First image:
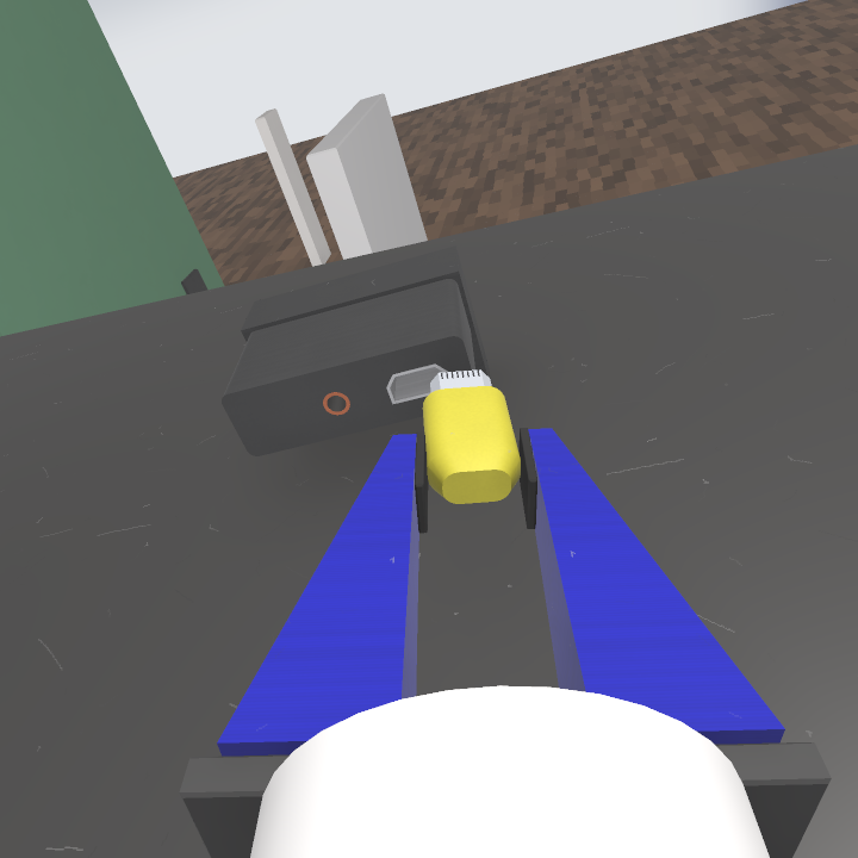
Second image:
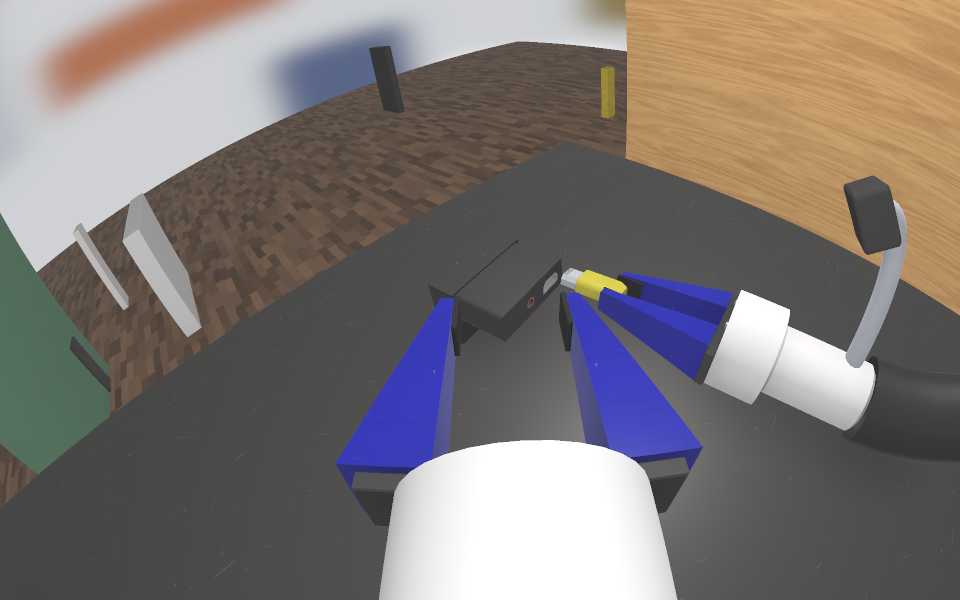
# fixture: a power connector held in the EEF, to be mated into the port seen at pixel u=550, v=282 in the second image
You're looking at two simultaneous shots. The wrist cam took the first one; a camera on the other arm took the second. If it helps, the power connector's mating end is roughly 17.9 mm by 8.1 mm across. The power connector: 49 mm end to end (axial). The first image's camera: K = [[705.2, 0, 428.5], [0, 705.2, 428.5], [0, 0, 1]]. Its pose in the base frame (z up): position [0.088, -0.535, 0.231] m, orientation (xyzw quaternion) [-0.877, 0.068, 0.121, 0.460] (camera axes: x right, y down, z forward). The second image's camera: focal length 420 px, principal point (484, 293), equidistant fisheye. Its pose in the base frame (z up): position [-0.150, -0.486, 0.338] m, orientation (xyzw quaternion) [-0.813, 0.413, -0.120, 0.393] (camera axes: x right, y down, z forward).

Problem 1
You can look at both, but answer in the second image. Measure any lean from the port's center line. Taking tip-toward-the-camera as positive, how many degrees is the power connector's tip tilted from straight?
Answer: 2 degrees
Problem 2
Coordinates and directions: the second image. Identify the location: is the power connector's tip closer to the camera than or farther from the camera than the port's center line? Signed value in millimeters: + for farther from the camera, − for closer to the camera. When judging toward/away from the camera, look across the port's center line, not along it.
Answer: 8.9
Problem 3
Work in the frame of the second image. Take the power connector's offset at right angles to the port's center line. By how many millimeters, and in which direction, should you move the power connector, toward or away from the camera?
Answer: 8.9 mm toward the camera
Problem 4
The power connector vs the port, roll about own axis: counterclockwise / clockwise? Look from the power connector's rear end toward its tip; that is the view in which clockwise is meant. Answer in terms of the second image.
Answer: clockwise
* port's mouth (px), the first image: (418, 383)
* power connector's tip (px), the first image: (460, 382)
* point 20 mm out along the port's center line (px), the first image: (418, 419)
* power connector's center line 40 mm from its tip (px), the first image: (473, 464)
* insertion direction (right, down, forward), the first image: [-0.01, -0.57, 0.82]
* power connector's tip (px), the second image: (566, 275)
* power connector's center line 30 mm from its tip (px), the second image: (600, 287)
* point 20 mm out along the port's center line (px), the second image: (572, 291)
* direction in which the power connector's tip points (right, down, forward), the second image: [-0.79, -0.34, 0.51]
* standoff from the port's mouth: 6.4 mm
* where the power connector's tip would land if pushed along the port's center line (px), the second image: (559, 272)
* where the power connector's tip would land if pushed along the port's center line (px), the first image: (459, 371)
